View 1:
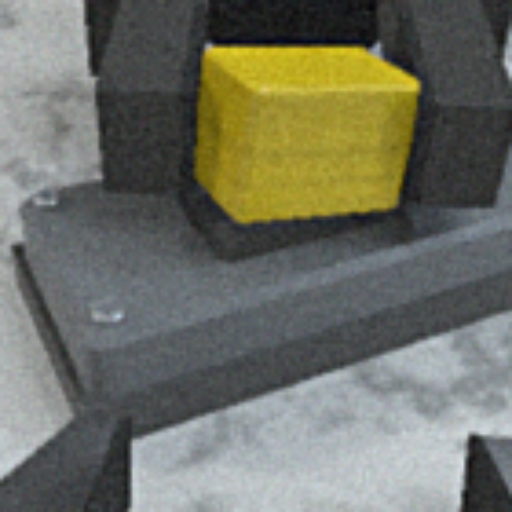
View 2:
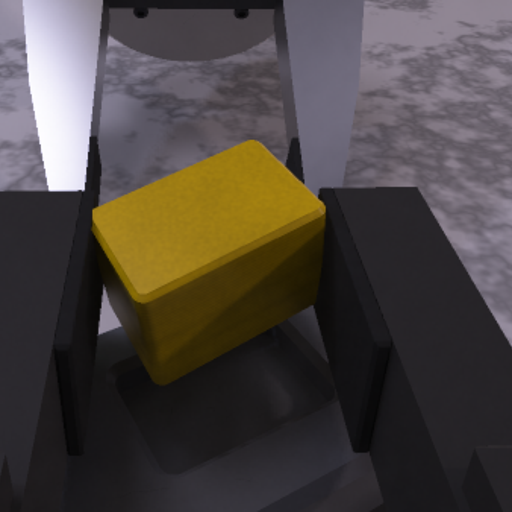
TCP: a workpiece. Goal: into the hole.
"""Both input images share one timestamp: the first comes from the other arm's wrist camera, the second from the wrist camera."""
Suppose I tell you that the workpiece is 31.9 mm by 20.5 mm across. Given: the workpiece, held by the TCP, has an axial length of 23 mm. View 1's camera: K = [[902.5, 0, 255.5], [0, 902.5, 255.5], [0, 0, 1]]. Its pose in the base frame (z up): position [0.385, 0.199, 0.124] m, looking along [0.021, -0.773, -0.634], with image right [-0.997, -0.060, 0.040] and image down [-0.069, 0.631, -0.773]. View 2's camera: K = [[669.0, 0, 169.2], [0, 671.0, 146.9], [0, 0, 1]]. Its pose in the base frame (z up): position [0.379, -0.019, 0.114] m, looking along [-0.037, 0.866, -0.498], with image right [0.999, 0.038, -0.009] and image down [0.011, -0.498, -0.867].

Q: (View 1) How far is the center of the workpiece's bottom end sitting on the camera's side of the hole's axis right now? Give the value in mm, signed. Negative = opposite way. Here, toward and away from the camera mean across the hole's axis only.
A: 9
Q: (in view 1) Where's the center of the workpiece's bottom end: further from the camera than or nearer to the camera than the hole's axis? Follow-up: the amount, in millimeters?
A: nearer, 9 mm
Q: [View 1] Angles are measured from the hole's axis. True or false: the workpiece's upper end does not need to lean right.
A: true
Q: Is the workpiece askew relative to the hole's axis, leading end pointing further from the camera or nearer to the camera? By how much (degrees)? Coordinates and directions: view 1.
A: nearer, 11°
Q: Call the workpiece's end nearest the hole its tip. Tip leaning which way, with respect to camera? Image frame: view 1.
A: Toward the camera.
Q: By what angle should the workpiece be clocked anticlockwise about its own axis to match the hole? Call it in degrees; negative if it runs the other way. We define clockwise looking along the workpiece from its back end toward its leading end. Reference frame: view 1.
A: 0
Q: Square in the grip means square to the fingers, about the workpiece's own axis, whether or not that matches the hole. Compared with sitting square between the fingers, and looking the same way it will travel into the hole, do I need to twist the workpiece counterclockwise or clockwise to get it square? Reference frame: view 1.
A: clockwise
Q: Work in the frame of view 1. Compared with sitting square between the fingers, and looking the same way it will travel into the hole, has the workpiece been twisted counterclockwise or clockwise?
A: counterclockwise
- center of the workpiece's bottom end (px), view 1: (292, 191)
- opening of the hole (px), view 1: (280, 205)
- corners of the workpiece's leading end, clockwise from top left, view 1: (192, 174), (337, 165), (392, 209), (238, 223)
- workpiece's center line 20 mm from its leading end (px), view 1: (312, 81)
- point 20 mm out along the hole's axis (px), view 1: (286, 113)
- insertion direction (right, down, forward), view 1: [-0.04, 0.77, 0.63]
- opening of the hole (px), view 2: (224, 380)
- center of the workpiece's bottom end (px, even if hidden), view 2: (213, 300)
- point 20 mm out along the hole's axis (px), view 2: (228, 290)
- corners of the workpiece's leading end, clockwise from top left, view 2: (112, 300), (256, 229), (318, 299), (160, 385)
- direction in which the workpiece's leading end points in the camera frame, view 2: [0.11, 0.75, 0.65]
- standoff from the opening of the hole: 10 mm
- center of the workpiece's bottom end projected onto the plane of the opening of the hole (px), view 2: (212, 340)
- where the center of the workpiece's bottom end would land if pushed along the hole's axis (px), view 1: (288, 234)
